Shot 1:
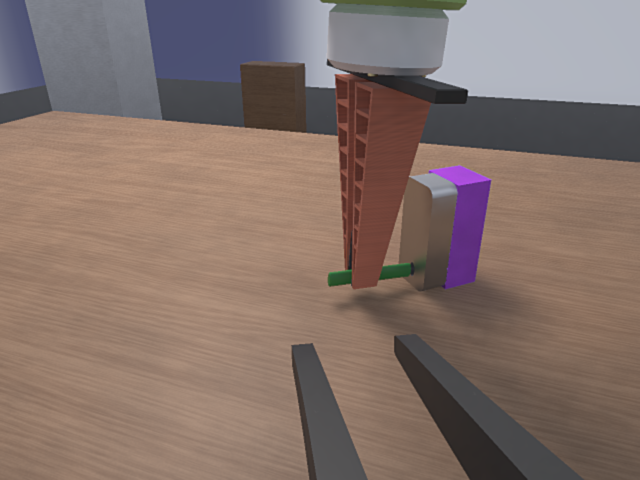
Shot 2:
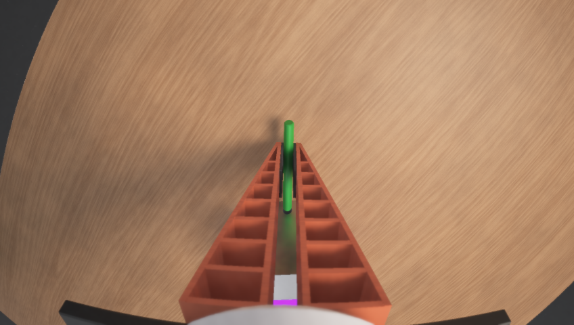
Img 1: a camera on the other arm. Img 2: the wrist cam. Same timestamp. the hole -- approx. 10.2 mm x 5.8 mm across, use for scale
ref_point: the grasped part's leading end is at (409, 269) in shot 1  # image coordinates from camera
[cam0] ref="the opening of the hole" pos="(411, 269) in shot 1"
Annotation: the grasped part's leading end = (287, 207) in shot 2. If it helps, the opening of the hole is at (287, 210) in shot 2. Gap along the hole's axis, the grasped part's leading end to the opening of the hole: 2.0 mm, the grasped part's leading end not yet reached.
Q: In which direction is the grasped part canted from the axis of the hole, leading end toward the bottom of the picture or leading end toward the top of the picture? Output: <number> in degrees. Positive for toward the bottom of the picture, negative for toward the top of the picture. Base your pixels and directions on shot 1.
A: 6
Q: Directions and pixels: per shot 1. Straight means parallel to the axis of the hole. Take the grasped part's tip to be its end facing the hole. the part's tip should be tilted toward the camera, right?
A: no
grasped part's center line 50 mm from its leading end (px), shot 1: (337, 278)
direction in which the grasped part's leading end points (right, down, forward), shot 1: [0.95, -0.09, 0.31]
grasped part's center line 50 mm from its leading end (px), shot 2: (288, 132)
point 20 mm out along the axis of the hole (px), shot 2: (285, 181)
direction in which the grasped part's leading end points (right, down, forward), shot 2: [-0.02, 0.90, 0.44]
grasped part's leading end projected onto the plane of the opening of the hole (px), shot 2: (287, 210)
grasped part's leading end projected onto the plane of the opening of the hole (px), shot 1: (411, 269)
